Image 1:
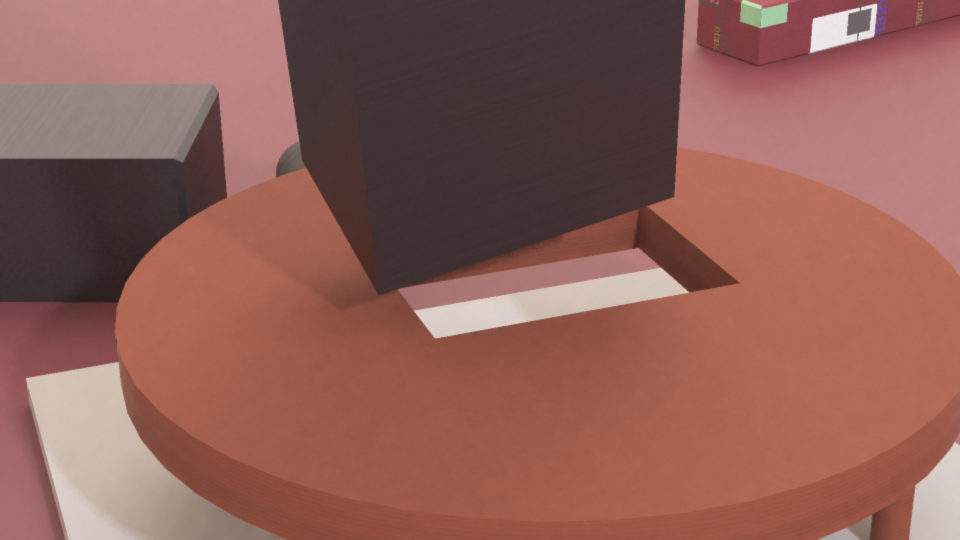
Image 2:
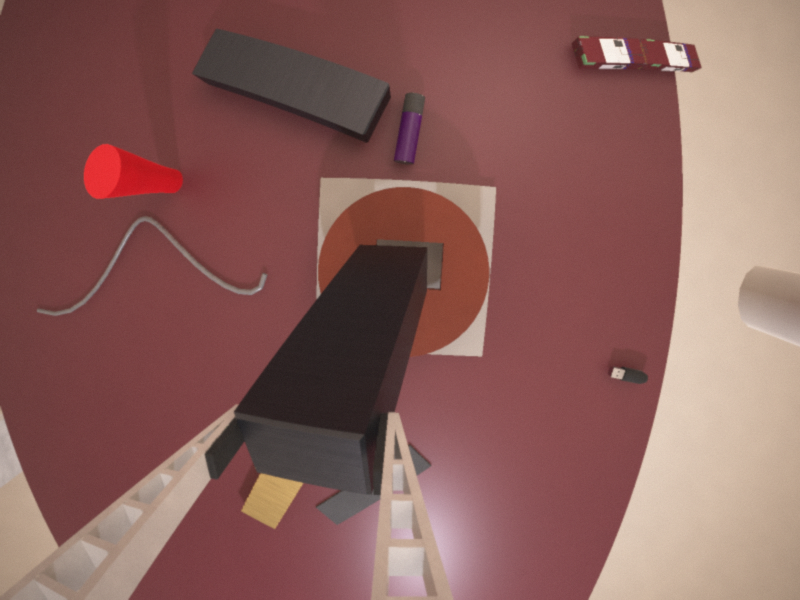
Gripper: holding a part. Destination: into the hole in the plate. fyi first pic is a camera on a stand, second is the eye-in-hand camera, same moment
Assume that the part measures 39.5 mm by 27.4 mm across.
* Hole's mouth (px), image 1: (546,263)
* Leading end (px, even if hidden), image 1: (485,185)
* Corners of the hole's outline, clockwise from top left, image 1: (363,244), (640,200), (740,283), (435,338)
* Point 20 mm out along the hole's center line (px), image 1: (548,120)
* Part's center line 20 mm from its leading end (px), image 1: (478,58)
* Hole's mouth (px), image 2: (408,264)
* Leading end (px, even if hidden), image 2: (394,267)
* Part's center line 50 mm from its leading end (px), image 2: (374,307)
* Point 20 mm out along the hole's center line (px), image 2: (409,268)
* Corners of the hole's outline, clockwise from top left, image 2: (376,239), (443,243), (440,290), (374,286)
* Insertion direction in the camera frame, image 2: [0.01, -0.19, 0.98]
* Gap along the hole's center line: 12.7 mm
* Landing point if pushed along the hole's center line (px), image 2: (394,265)
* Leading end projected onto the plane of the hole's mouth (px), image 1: (485,275)
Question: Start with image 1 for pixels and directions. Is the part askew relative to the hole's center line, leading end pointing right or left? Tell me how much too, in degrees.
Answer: Right, 1°
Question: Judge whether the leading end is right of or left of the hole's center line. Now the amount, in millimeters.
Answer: Left, 8.0 mm
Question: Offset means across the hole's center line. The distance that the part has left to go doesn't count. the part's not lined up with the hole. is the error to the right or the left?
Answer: to the left
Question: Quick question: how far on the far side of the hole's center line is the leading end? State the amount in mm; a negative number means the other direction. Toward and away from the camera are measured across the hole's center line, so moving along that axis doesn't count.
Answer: -3.7
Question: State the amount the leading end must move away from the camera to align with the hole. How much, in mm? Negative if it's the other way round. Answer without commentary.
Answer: 3.7
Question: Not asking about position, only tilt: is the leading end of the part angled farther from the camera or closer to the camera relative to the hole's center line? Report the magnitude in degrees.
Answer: Farther, 19°
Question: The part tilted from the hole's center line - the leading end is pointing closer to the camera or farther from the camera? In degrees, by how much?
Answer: Farther, 19°
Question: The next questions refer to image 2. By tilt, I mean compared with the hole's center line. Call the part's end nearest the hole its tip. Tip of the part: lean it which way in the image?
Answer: Left
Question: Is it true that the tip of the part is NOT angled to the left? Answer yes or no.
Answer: yes
